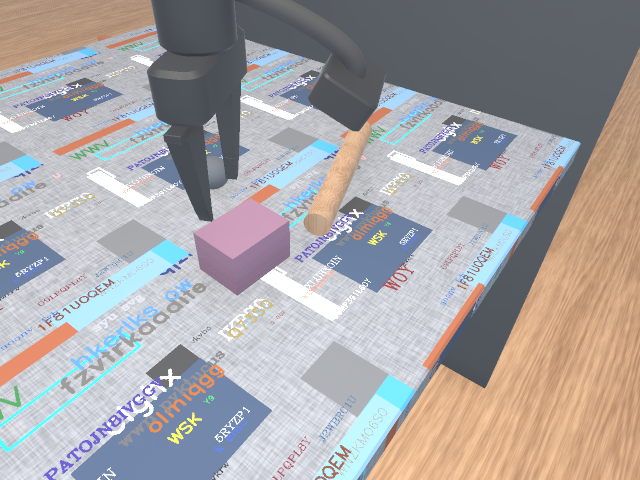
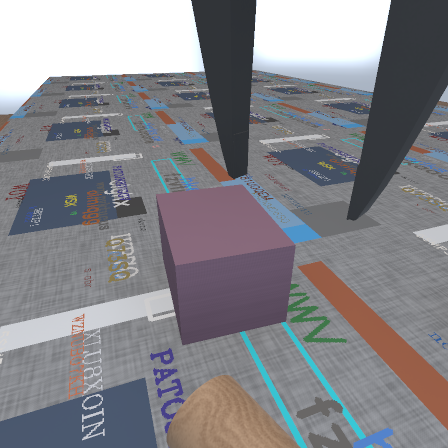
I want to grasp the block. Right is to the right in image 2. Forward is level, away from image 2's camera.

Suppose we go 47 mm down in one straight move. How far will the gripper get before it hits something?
About 10 mm
